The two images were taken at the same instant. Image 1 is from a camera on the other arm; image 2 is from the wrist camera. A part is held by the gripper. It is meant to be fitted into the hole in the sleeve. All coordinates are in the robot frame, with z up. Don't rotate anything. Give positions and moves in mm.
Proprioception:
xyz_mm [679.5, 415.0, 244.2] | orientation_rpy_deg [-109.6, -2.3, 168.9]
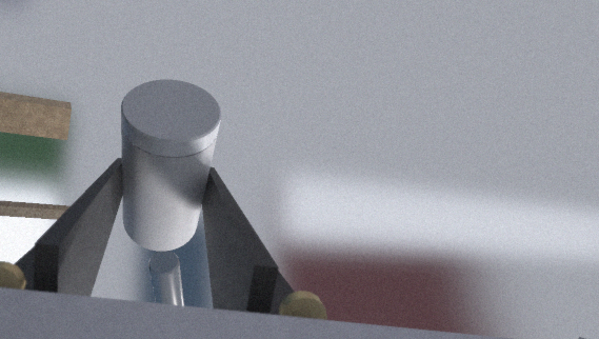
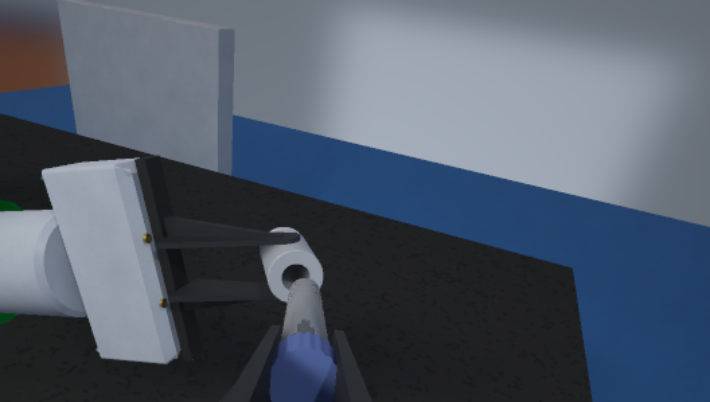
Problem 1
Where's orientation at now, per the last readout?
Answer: [-109.6, -2.3, 168.9]
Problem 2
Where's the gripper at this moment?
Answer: [679.5, 415.0, 244.2]
